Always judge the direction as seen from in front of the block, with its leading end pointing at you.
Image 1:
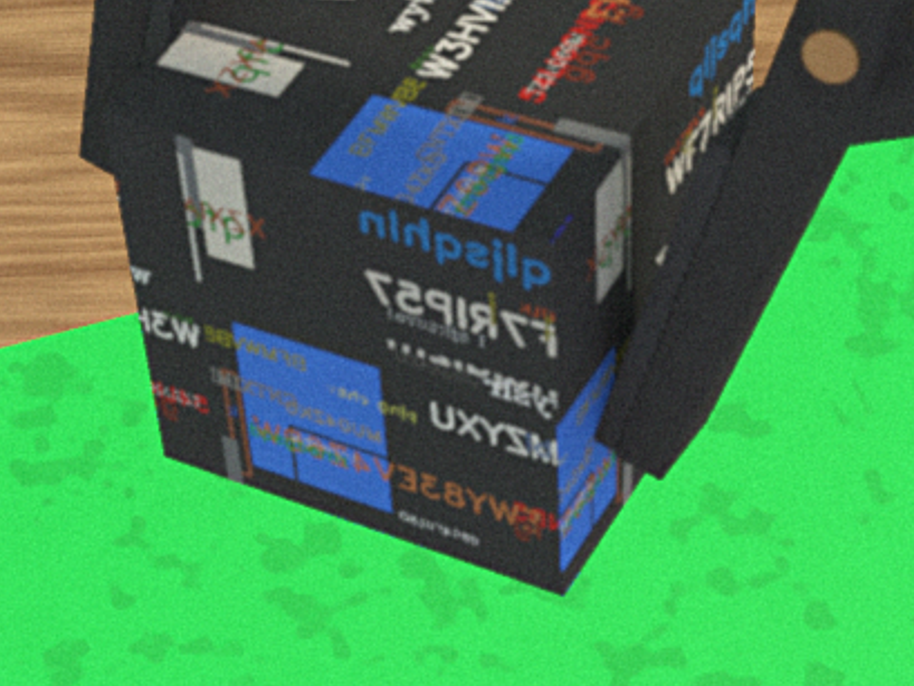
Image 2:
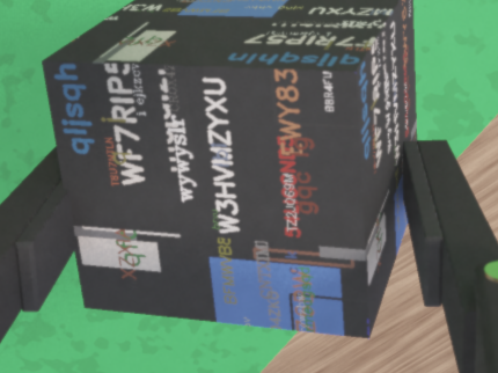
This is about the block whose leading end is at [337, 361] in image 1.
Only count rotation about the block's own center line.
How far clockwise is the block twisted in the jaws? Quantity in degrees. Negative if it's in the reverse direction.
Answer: -14
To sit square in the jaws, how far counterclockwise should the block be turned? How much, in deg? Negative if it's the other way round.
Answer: -14
